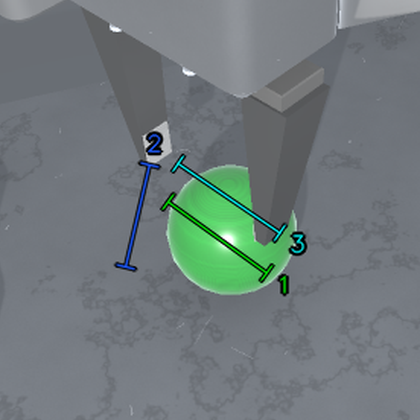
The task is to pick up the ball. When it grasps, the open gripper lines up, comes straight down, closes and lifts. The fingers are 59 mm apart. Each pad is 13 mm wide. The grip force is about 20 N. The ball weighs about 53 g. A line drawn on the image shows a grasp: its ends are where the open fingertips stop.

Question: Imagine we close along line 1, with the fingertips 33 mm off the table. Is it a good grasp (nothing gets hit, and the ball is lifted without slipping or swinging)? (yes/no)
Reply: yes
